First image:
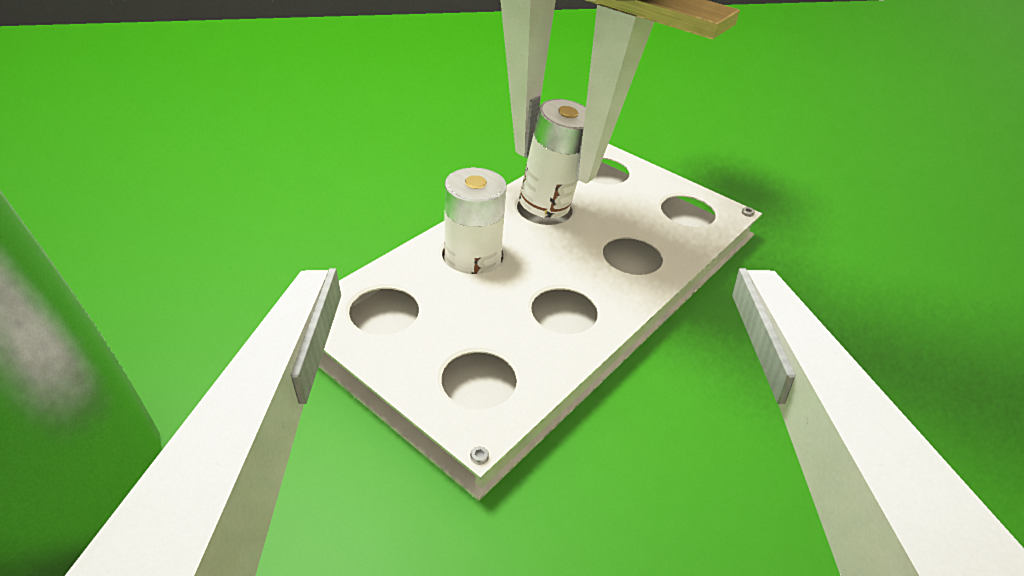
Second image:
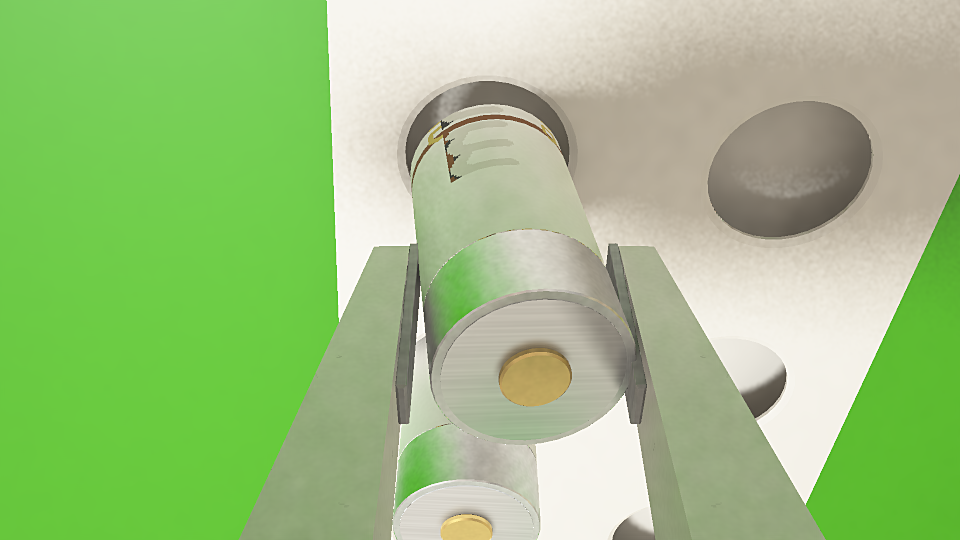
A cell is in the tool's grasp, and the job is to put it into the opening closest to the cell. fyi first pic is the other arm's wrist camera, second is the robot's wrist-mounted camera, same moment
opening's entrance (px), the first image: (545, 207)
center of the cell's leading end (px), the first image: (544, 202)
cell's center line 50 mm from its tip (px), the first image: (568, 113)
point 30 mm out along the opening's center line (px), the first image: (551, 154)
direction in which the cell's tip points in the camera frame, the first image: [-0.18, 0.71, 0.68]
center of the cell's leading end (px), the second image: (487, 173)
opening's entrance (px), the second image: (487, 158)
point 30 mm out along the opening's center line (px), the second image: (488, 265)
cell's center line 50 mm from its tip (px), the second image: (534, 374)
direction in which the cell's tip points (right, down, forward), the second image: [-0.11, -0.58, 0.80]
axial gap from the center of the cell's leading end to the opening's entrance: 3 mm
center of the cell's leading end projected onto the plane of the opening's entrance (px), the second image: (486, 163)
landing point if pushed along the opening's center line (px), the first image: (543, 207)
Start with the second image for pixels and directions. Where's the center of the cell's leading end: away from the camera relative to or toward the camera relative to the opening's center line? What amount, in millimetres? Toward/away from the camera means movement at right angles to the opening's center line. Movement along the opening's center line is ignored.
away, 1 mm
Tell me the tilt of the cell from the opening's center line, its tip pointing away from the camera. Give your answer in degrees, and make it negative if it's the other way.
2
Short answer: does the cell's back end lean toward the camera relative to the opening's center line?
yes
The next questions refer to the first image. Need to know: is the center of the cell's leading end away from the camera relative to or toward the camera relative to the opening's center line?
toward
